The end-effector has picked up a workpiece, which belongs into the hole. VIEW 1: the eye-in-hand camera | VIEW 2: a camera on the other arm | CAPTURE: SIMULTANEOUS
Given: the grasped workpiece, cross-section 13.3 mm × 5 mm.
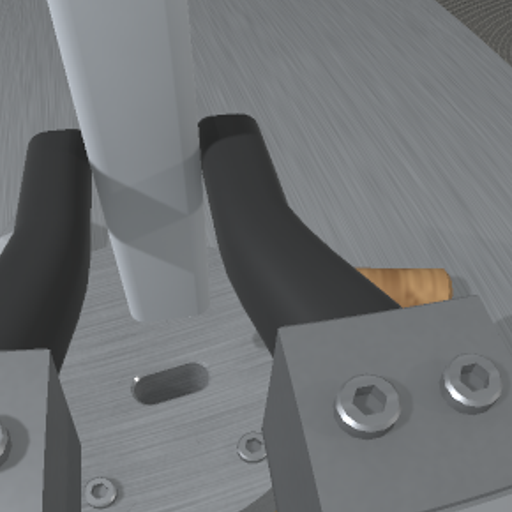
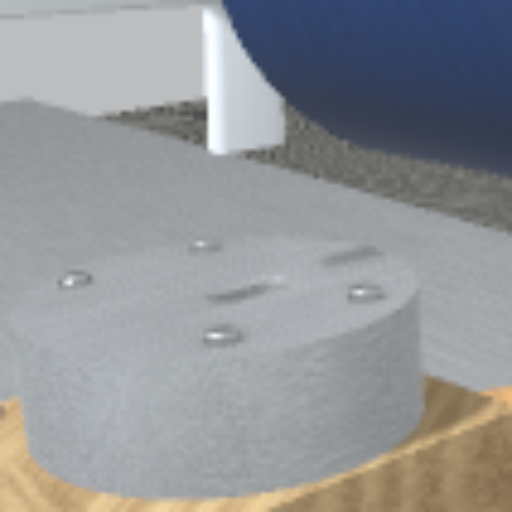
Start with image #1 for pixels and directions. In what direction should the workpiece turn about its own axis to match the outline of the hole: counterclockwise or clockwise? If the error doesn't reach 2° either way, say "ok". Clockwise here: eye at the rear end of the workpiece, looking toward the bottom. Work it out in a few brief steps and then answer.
Across its bottom, its midline runs from [130, 310] to [209, 300]
Matched to the hole, that would run from [131, 317] to [207, 293]
So it's rolled about 12° clockwise
Answer: counterclockwise

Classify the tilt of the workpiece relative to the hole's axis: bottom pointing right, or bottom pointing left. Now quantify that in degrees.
1° right

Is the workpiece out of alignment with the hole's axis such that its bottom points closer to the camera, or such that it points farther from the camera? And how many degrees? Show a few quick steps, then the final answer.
If it were straight, the workpiece would be seen about 37° from end-on
It's seen about 30° from end-on
Its rear end leans 37 - 30 = 7° closer to the camera, so its bottom points farther from the camera
Answer: 7° farther

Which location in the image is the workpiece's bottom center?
[170, 305]

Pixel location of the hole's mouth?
[171, 381]

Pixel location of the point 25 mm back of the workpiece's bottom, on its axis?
[154, 211]

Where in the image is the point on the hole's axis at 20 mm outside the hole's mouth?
[162, 324]

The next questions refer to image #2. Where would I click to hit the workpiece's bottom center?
[246, 145]

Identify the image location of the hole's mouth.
[249, 290]

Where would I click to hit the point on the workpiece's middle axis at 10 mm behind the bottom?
[244, 87]

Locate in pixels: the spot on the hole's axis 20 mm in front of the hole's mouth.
[240, 174]

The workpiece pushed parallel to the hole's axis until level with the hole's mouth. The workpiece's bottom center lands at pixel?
[257, 287]

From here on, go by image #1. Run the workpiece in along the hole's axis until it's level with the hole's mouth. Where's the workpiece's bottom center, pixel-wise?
[179, 379]

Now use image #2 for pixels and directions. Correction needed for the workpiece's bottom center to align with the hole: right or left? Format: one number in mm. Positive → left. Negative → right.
1.4

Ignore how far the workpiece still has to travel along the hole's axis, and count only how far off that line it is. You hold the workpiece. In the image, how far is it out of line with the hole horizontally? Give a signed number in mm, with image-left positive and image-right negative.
-1.4 mm
